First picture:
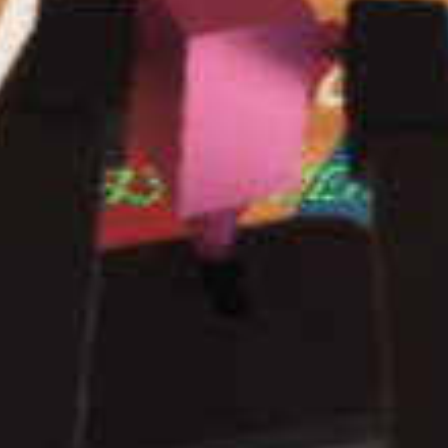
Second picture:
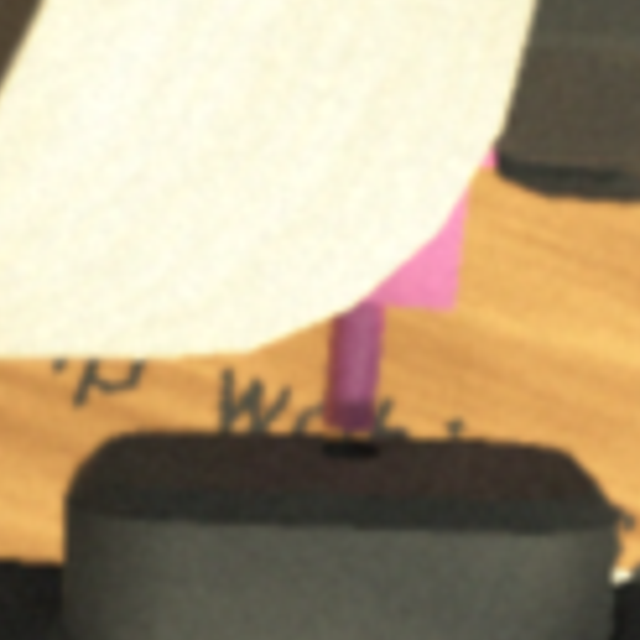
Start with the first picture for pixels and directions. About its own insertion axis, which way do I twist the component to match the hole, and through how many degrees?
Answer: Clockwise, through 8 degrees.

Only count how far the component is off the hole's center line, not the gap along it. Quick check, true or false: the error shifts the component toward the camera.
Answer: False

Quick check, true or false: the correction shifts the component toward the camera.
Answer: True

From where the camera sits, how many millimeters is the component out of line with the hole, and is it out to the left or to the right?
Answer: 2 mm, to the left

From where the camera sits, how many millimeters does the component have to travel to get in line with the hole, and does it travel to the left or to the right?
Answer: 2 mm, to the right

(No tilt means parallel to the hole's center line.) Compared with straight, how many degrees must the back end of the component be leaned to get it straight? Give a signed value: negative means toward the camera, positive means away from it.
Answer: -7°

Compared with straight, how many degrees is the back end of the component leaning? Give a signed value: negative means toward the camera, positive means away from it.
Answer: +7°

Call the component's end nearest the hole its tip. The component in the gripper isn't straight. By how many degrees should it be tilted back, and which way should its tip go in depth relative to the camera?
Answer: 7°, tip away from the camera

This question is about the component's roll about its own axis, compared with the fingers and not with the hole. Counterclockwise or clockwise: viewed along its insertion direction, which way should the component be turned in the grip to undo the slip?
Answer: It should be turned clockwise in the grip.
